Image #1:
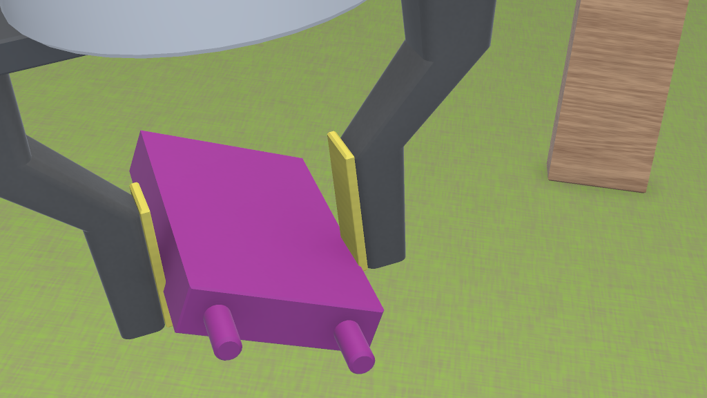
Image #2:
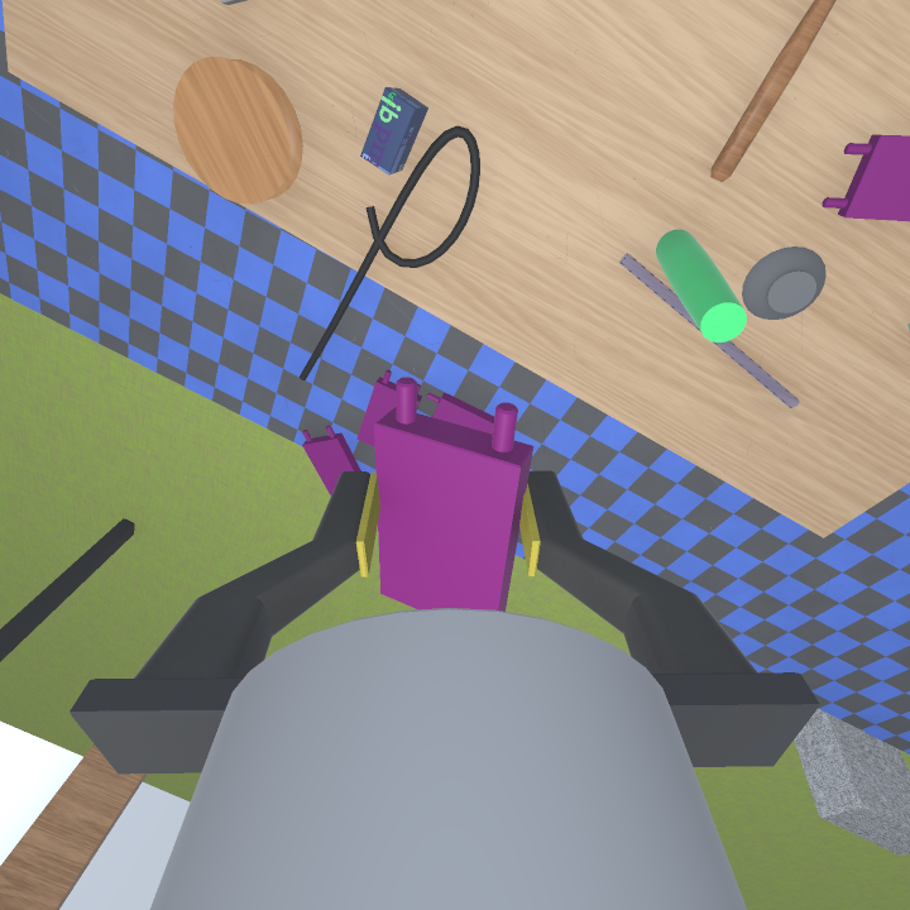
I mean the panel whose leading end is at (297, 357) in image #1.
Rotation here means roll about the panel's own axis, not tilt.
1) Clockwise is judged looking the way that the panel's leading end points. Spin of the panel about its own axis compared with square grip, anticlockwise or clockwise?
Anticlockwise
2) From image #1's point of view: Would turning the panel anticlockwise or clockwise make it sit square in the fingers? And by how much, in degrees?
Anticlockwise, 25 degrees
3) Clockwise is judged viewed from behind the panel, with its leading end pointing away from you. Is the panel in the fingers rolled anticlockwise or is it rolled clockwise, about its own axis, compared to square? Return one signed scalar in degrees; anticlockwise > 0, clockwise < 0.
25
